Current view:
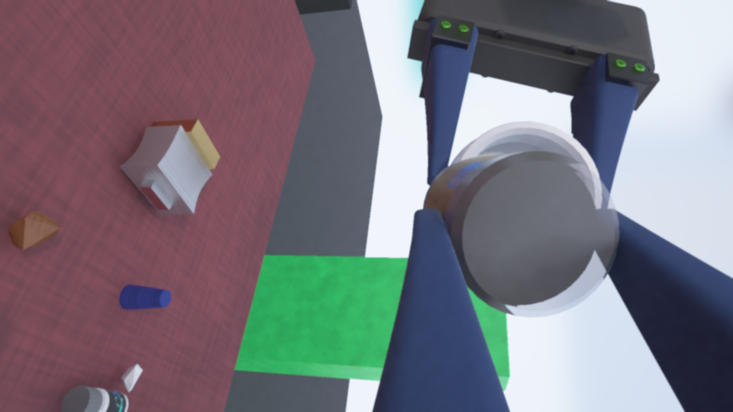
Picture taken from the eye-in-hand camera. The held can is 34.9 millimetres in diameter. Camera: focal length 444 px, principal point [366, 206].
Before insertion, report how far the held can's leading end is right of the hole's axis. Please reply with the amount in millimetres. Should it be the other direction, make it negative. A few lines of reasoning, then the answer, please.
Leading end at [476, 212], hole at [525, 193]
Gap along the axis ≈ 11.8 mm
Pushed straight in, it lands at [470, 214]
Its miss has a component of 56.4 px left
Scale that way ≈ 2.94 px/mm
Offset = 56.4 / 2.94 = 19.2 mm
=> -19.2
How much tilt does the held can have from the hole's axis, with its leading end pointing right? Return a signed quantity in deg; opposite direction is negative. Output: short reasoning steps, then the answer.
Leading end at [476, 212]
50 mm back along its center line: [533, 235]
If it were straight, that would be at [518, 196]
The difference has a component of 15.5 px right
At about 4.91 px/mm, that's 15.5 / 4.91 = 3.2 mm
Its back end leans asin(3.2 / 50) = 4° that way, so its leading end points left
=> -4
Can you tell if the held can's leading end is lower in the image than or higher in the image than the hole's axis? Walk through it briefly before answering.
Leading end at [476, 212], hole at [525, 193]
Gap along the axis ≈ 11.8 mm
Pushed straight in, it lands at [470, 214]
Its miss has a component of 20.6 px down in the image
Scale that way ≈ 2.88 px/mm
Offset = 20.6 / 2.88 = 7.2 mm
=> lower
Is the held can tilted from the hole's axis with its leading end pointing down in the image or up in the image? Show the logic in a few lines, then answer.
Leading end at [476, 212]
50 mm back along its center line: [533, 235]
If it were straight, that would be at [518, 196]
The difference has a component of 38.2 px down in the image
At about 4.8 px/mm, that's 38.2 / 4.8 = 8.0 mm
Its back end leans asin(8.0 / 50) = 9° that way, so its leading end points up in the image
=> up
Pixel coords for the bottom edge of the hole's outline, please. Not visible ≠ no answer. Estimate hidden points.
[527, 255]
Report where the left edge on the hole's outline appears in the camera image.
[463, 193]
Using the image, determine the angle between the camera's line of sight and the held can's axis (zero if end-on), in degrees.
15°
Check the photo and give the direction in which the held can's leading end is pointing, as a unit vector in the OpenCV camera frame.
[0.01, -0.08, 1.00]
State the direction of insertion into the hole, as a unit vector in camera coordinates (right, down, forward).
[0.07, 0.08, 0.99]
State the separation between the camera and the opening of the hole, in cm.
16.3 cm
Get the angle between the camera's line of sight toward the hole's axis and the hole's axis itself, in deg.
17°
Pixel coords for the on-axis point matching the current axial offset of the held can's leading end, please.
[536, 189]
